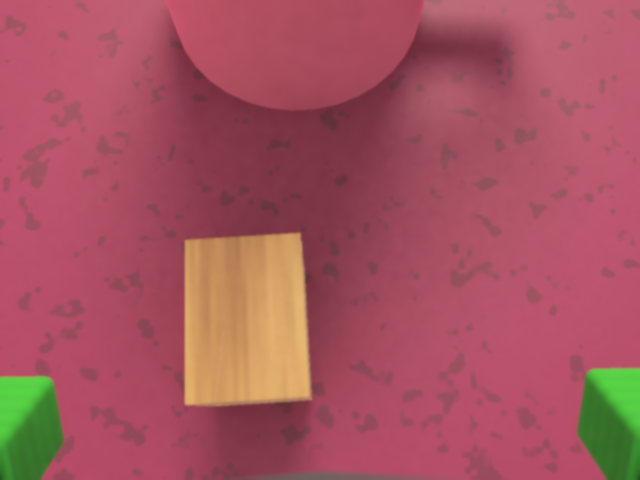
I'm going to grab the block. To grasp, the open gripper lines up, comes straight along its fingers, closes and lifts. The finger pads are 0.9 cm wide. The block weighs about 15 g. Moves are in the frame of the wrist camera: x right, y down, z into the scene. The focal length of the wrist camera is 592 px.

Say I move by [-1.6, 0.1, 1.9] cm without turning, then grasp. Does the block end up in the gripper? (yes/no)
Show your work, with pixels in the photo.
Open fingertips: [16, 387] and [444, 381]
Their height above the table: 3.9 cm
Way in: clear.
Between the pads: nothing. They close 0.5 cm short of it.
Answer: no

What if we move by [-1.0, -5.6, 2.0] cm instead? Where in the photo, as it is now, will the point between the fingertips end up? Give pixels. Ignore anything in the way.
[265, 72]

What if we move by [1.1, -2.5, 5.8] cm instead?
[364, 239]

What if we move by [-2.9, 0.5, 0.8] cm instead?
[144, 422]

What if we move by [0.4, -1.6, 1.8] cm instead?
[340, 289]

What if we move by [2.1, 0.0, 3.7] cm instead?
[419, 355]
